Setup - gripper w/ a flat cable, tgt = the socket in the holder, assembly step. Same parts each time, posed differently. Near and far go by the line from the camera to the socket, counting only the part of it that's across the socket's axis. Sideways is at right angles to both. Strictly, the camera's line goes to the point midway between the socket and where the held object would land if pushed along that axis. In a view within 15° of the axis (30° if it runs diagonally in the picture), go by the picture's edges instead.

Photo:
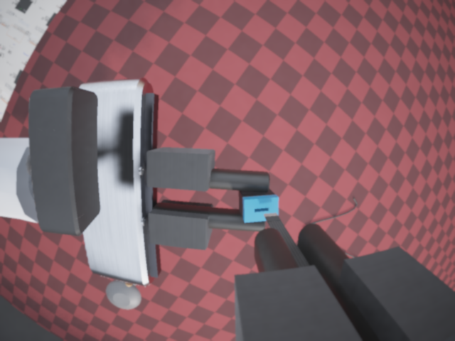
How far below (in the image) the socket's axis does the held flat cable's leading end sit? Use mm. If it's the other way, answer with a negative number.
2

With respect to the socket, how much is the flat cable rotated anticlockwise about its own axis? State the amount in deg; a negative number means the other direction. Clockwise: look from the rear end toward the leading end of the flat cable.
0
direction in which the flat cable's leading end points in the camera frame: [-0.05, -0.22, 0.98]
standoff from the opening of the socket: 3 mm

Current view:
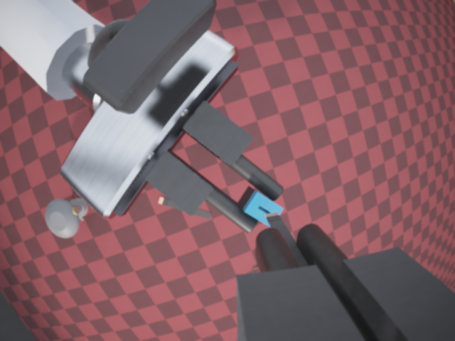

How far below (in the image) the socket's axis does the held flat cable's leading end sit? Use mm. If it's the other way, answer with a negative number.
1

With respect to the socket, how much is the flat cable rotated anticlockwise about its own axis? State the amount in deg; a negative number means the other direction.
41
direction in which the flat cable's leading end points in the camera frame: [-0.05, -0.22, 0.98]
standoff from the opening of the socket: 7 mm

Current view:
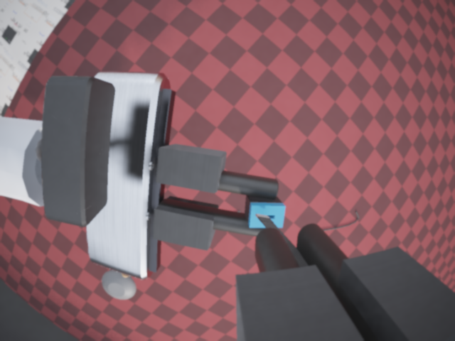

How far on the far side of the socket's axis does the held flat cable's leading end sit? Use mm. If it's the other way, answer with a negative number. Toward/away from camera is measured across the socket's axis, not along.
-4

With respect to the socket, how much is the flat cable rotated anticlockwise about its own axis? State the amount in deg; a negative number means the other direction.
-12
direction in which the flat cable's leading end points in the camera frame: [-0.18, -0.20, 0.96]
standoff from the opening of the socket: 2 mm
